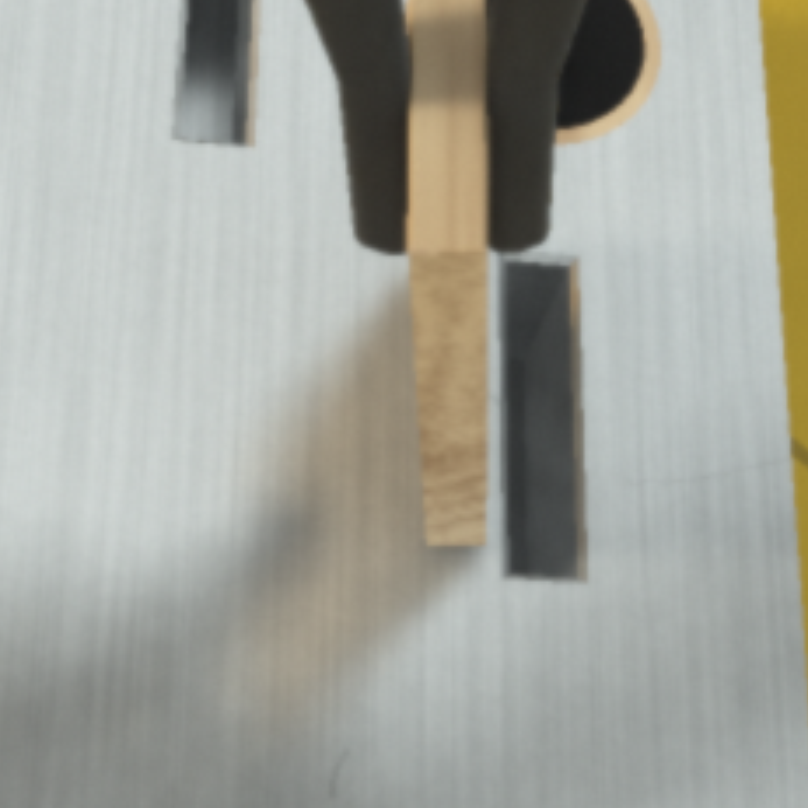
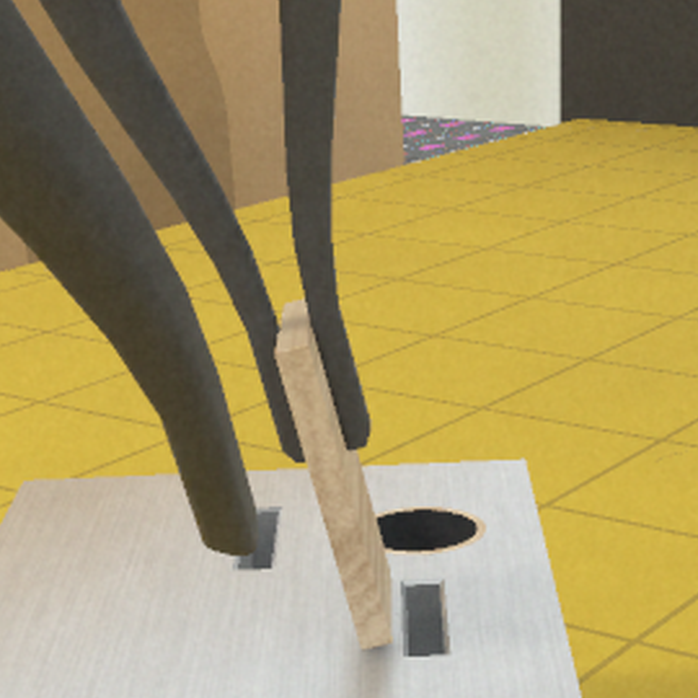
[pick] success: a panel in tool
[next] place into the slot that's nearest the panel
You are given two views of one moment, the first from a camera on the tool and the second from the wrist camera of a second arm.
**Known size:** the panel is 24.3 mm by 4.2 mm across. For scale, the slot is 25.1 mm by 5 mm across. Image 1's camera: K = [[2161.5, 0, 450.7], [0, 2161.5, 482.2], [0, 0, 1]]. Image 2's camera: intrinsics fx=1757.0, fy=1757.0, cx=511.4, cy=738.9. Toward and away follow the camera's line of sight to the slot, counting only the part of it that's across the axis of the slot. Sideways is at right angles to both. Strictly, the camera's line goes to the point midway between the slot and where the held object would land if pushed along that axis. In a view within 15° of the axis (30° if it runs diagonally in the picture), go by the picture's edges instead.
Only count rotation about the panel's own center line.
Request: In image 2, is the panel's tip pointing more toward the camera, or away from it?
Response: Away
